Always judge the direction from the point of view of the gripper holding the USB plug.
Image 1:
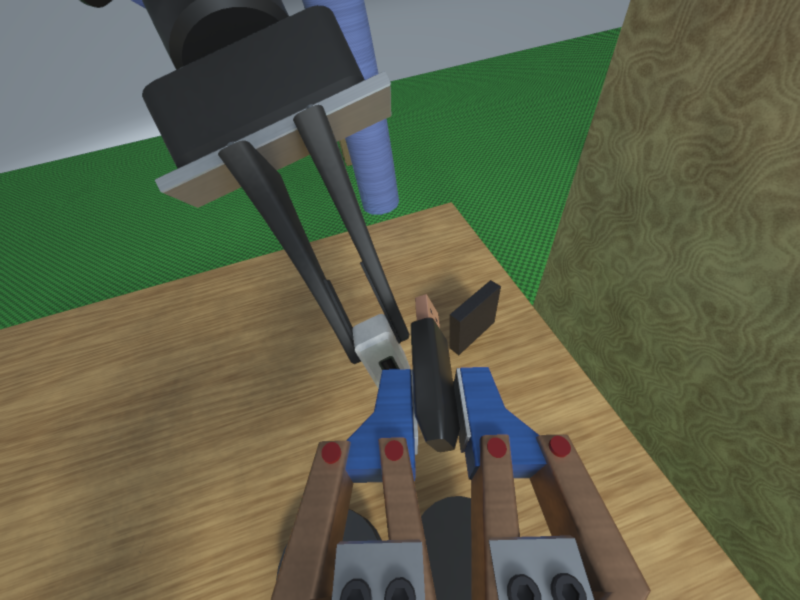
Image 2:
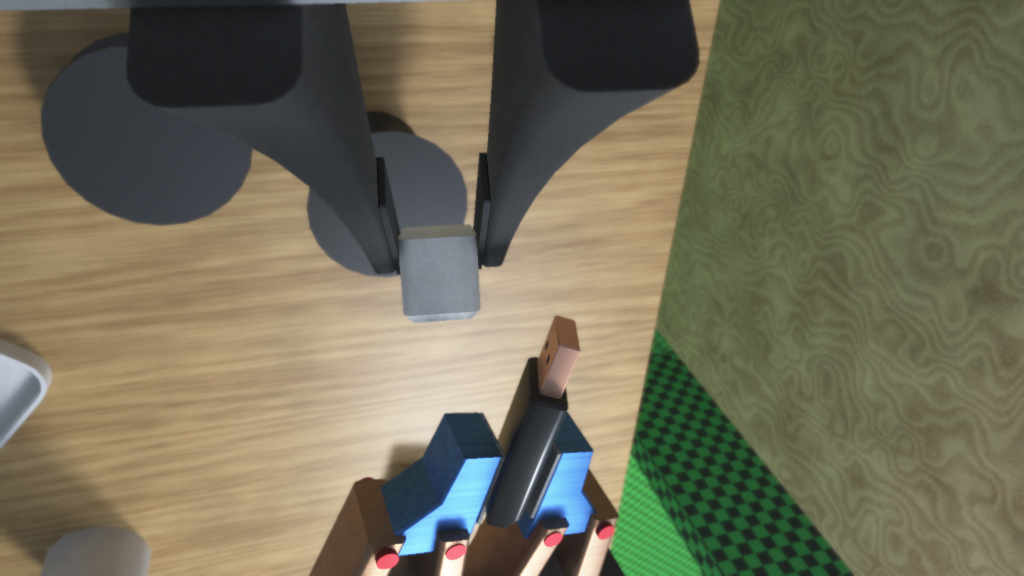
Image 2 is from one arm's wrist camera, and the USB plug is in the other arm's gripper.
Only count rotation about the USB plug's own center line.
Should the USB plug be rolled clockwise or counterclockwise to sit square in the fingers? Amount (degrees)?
clockwise, 23 degrees
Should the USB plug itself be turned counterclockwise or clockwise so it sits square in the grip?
clockwise
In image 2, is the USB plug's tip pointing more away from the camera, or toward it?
toward
